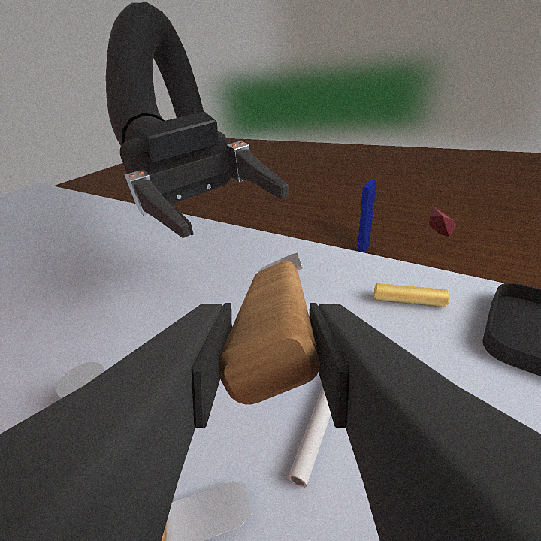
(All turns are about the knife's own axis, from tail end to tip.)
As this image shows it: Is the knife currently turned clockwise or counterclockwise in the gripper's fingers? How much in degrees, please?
25.1° counterclockwise
